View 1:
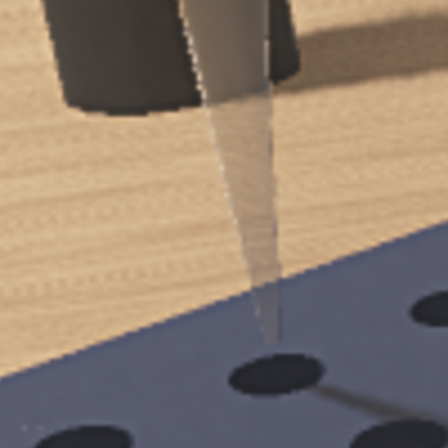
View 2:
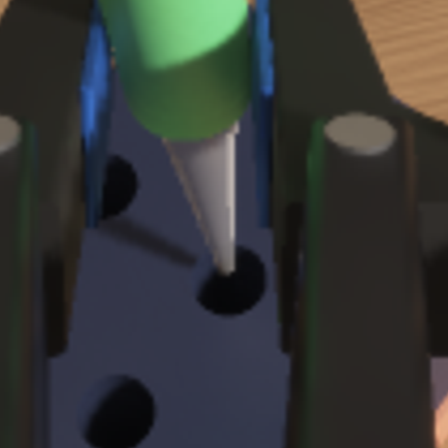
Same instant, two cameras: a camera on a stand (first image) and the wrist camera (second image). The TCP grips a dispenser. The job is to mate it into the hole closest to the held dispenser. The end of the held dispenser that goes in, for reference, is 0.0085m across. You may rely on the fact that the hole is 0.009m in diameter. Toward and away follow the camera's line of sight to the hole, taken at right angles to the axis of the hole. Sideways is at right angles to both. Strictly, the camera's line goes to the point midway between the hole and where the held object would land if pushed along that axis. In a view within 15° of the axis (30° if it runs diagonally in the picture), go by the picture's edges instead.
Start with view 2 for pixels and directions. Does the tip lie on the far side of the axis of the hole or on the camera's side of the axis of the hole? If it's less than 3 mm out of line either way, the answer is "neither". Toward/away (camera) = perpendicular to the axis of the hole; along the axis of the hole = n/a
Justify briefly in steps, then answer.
View 2: tip at (225,267), hole at (228,279)
View 1: tip at (273,342), hole at (277,374)
Let g be the gap along the axis, d the offset away from view 2's camera, and s the offset to the right in view 2
s ≈ -0.1 mm
In view 2 it looks 1.4 mm out along the axis: 0.4 g + 0.92 d = 1.4
In view 1 it looks 3.1 mm out along the axis: 0.9 g - 0.43 d + 0.09 s = 3.1
Solving: g = 3.5 mm, d = 0.0 mm
So: neither
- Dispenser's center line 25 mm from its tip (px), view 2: (206,167)
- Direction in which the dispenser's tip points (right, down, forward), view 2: [0.09, 0.51, 0.86]
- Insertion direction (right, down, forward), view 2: [0.09, 0.51, 0.85]
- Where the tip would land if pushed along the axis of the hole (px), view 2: (228,279)
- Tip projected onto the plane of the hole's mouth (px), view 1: (278,374)
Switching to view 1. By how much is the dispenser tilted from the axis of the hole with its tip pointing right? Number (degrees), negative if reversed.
0
